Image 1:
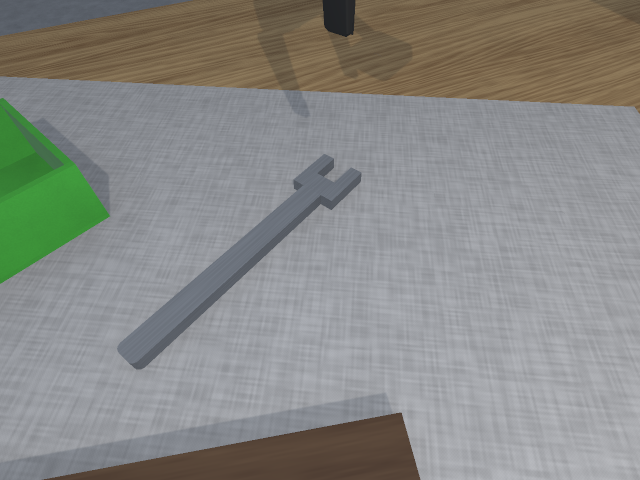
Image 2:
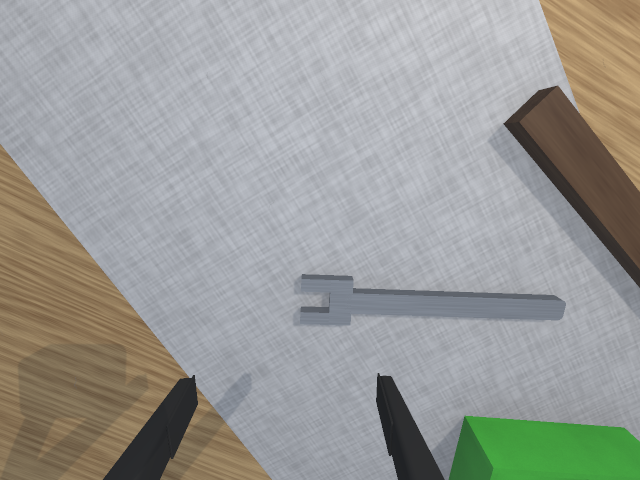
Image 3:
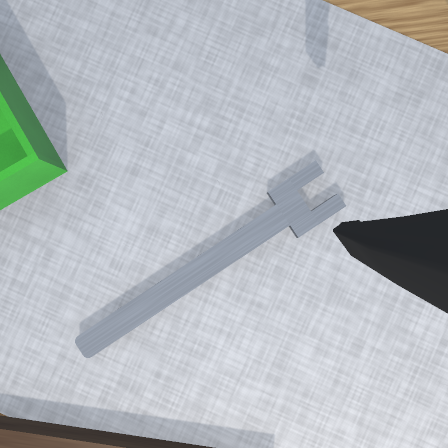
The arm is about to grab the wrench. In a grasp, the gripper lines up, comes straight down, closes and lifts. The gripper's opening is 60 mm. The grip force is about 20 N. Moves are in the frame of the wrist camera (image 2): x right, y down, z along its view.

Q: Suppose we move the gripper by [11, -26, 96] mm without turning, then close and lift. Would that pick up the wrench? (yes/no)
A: yes

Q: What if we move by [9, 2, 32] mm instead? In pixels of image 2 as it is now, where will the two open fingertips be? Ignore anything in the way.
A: [244, 361] and [384, 360]

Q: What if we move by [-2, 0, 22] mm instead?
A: [211, 365] and [362, 363]
